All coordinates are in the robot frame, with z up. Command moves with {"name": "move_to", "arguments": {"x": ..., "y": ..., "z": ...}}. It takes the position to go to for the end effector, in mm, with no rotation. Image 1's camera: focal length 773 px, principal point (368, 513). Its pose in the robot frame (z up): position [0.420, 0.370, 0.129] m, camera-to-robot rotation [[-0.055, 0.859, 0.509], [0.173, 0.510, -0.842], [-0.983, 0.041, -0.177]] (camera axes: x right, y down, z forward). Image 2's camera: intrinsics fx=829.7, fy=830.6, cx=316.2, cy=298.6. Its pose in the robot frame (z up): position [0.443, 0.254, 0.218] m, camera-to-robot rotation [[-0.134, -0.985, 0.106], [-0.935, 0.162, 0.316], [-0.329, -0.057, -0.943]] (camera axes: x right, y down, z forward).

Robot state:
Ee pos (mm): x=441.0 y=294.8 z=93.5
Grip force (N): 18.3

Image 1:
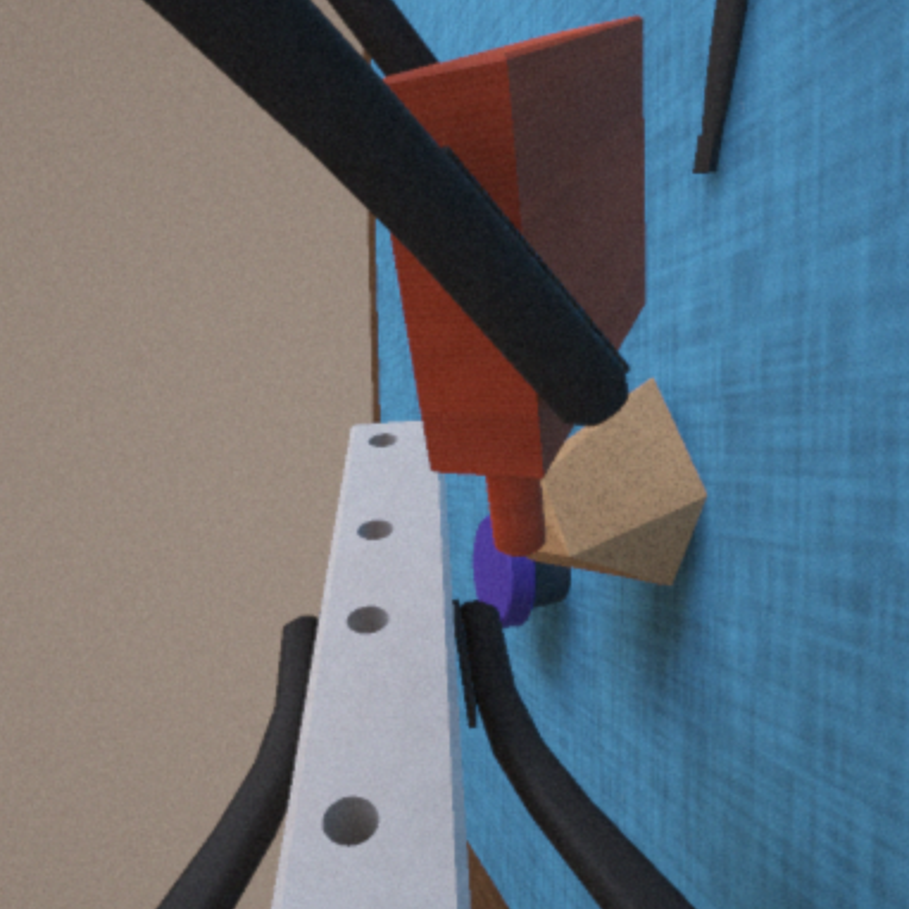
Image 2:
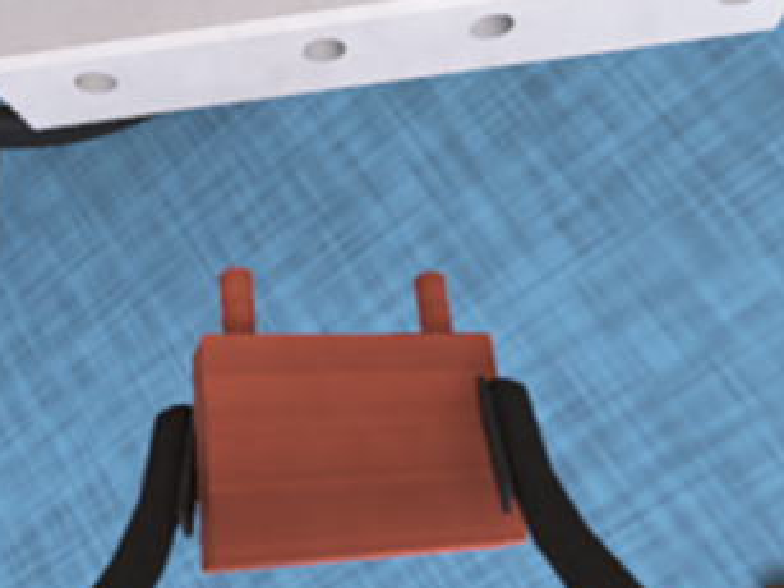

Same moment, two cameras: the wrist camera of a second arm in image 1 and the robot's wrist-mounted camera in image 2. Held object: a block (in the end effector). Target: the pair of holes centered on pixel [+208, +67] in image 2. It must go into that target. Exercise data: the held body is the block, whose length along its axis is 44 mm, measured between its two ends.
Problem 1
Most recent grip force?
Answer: 18.3 N
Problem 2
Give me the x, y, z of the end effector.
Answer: x=441.0 y=294.8 z=93.5
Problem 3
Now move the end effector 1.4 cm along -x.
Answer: {"name": "move_to", "arguments": {"x": 427.0, "y": 294.8, "z": 93.5}}
